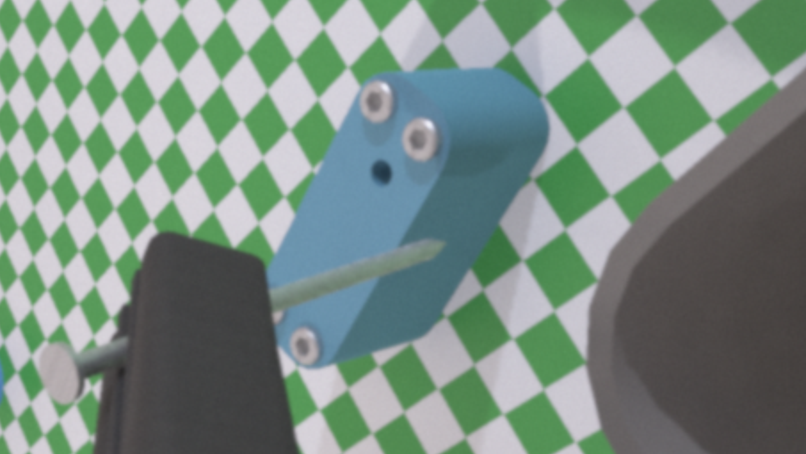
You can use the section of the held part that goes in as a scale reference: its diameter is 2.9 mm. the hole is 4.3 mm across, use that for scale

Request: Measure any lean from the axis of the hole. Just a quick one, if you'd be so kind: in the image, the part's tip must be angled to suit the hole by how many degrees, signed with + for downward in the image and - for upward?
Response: +4°

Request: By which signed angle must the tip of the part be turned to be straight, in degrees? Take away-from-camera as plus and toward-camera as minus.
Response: -3°

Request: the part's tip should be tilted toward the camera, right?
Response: yes

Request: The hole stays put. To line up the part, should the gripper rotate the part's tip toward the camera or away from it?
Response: Rotate the tip 3° toward the camera.

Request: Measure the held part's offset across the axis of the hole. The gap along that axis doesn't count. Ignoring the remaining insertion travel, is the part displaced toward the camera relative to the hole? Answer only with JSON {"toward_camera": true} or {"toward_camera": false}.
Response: {"toward_camera": true}

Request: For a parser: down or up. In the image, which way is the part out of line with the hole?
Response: down

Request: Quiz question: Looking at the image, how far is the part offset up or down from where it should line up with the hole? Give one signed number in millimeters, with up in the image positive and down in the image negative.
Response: -12.3 mm

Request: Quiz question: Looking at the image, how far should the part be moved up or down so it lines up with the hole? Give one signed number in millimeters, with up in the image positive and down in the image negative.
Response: +12.3 mm
